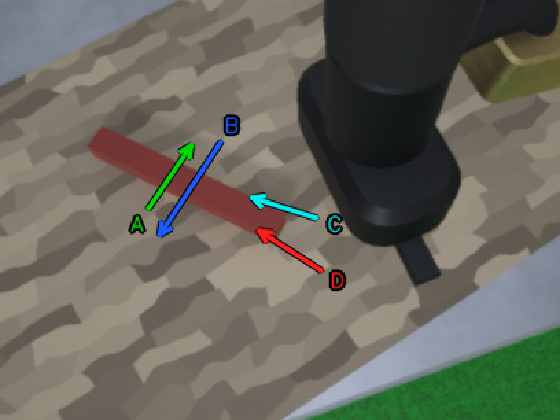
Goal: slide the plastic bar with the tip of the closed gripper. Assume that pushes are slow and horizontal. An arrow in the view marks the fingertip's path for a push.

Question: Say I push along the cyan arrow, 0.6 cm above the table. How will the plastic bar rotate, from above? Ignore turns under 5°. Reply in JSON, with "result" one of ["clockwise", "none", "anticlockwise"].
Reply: {"result": "none"}
